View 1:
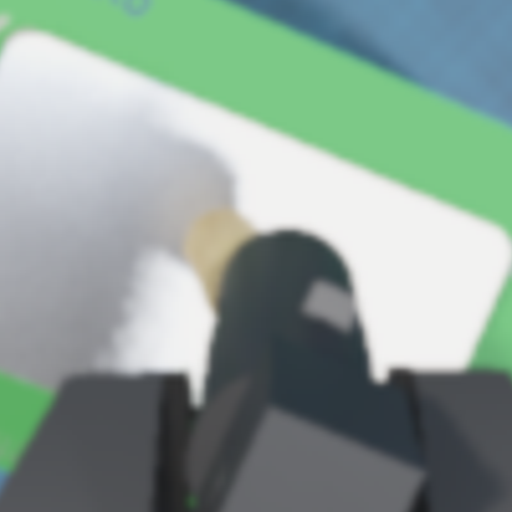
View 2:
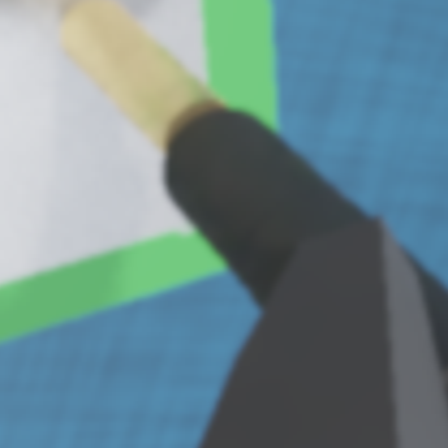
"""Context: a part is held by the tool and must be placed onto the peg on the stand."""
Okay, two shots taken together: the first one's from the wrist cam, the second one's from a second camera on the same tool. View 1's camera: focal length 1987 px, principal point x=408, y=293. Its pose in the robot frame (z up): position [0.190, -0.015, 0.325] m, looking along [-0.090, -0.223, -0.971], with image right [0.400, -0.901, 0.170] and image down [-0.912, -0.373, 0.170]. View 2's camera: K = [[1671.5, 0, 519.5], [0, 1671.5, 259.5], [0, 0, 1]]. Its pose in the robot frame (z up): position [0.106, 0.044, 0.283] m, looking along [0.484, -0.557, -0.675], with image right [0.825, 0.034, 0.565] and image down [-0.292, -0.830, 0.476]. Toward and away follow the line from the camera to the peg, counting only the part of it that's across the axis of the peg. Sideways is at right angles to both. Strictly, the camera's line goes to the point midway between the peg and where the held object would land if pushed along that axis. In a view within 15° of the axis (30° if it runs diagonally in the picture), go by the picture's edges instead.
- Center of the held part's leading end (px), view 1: x=288, y=293
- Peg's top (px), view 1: x=249, y=292
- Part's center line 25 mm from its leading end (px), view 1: x=288, y=356
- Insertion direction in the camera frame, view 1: [-0.17, -0.17, 0.97]
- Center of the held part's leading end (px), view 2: x=220, y=164
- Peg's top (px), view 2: x=202, y=136
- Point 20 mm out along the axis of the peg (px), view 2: x=292, y=225
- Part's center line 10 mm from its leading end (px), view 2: x=256, y=201
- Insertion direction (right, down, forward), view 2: [-0.56, -0.48, 0.67]
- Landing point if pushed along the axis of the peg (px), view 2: x=216, y=160
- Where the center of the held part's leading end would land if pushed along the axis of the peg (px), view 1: x=286, y=291
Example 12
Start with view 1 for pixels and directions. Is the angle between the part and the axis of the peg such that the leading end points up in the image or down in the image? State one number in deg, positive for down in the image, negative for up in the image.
-2.0
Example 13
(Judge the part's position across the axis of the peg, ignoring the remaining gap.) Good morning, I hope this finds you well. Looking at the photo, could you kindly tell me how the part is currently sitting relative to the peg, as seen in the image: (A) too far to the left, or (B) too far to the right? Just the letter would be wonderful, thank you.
B
